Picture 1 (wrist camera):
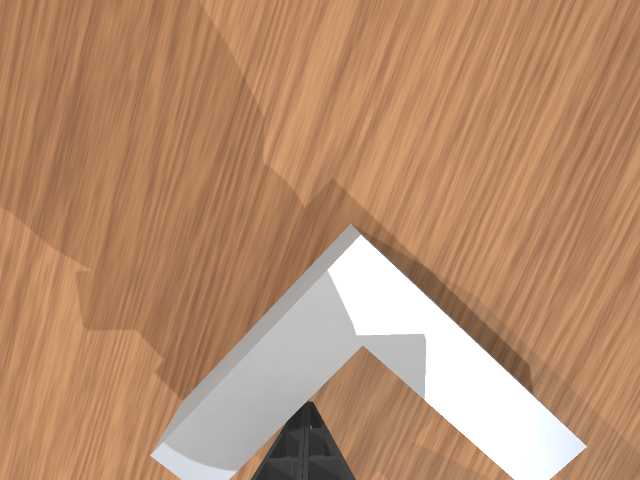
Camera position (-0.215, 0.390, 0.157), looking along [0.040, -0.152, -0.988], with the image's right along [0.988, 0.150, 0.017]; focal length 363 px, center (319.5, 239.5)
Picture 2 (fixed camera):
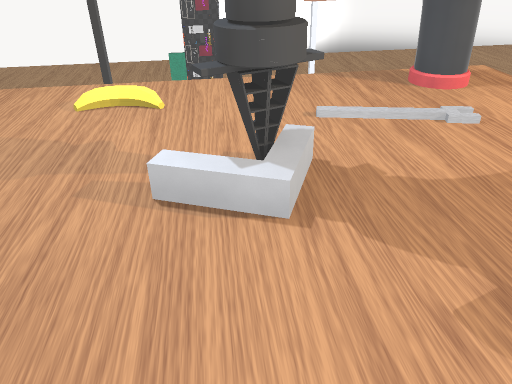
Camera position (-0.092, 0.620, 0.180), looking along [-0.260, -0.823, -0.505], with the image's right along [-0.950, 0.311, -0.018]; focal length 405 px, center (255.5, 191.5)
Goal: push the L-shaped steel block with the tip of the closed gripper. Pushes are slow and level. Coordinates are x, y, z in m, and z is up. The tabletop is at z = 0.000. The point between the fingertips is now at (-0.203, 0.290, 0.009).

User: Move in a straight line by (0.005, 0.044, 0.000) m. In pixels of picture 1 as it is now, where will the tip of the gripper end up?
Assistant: (333, 320)

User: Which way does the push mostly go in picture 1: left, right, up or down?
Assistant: up

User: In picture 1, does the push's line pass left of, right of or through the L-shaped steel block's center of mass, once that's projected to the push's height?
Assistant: Left of it

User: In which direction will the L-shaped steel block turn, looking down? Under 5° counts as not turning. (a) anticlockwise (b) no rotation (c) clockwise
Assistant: c
